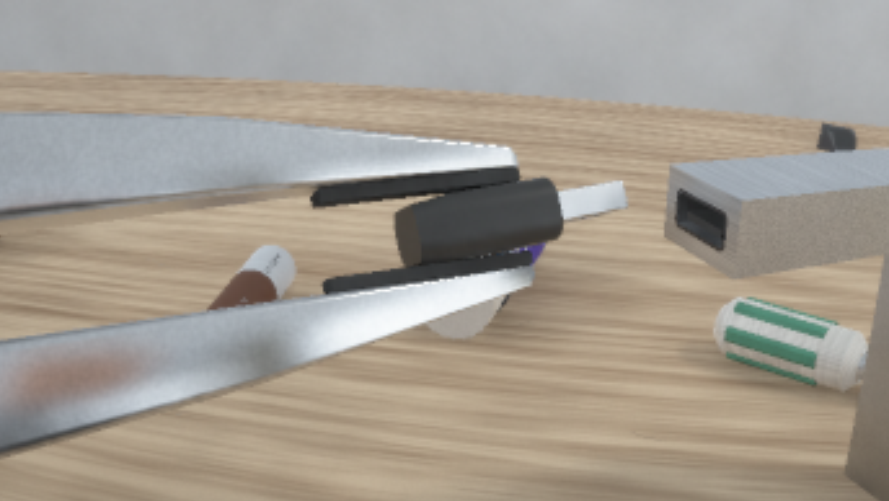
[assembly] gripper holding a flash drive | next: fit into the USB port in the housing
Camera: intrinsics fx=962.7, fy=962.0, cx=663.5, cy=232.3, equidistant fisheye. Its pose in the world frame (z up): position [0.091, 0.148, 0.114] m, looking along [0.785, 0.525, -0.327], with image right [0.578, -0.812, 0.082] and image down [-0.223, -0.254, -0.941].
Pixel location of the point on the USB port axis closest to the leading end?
(658,224)

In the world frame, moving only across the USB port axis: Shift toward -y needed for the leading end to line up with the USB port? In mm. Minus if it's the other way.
+13.9

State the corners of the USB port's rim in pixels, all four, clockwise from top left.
(679,191), (725,216), (722,249), (676,222)

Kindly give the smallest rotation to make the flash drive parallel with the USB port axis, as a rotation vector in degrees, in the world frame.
[2, 4, 0]

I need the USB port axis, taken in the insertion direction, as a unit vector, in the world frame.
[0.92, -0.39, 0.00]

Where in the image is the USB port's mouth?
(700,219)

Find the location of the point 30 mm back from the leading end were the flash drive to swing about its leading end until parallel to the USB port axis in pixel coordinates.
(433,216)

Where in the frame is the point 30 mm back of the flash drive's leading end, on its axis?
(433,232)

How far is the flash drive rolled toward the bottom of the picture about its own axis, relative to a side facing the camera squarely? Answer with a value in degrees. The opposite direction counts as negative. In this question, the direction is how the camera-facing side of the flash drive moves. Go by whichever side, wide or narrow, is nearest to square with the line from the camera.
-3

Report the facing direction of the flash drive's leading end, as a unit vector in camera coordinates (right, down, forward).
[0.85, -0.18, 0.49]

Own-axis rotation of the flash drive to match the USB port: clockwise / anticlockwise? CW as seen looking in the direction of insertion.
clockwise

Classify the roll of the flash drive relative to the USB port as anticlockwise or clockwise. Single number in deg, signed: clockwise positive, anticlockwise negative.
-25

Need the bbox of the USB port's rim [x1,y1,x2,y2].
[676, 191, 725, 249]

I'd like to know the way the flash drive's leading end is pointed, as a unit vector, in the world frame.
[0.92, -0.39, 0.08]

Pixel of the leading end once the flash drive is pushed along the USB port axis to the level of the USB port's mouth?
(649,194)

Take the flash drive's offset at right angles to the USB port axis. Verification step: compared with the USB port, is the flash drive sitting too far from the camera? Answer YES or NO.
YES

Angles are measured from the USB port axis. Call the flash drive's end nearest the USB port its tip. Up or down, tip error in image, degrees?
Up 4°

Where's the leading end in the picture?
(609,198)
